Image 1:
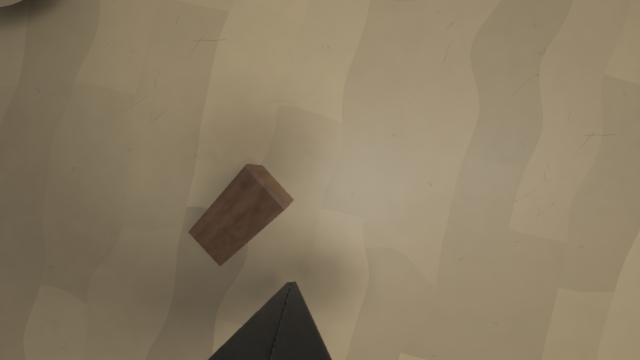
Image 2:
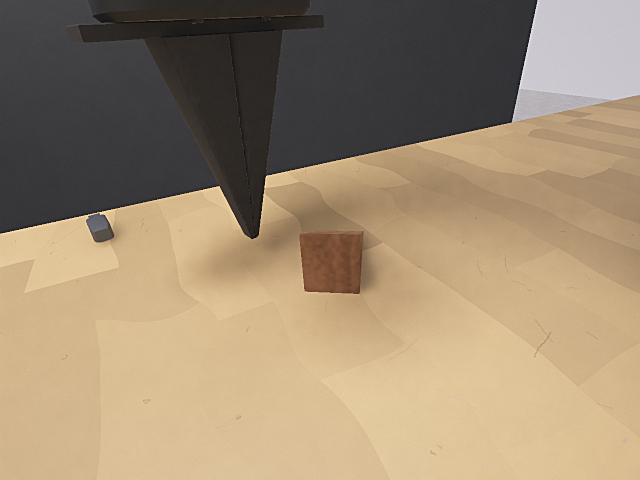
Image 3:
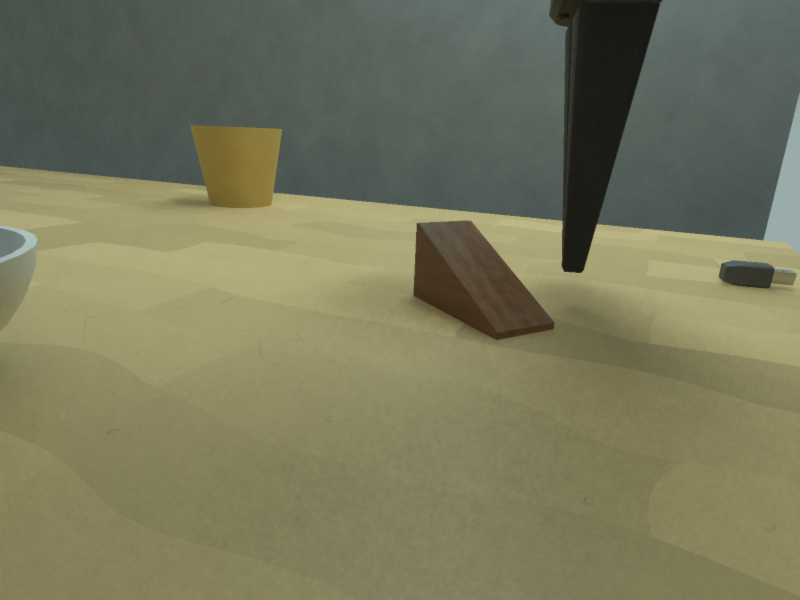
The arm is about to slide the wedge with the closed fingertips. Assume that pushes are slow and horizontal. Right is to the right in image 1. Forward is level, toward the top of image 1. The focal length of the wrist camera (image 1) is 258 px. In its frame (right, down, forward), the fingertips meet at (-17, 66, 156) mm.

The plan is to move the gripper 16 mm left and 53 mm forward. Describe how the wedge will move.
It slides, and turns counterclockwise by about 30° (seen from above).
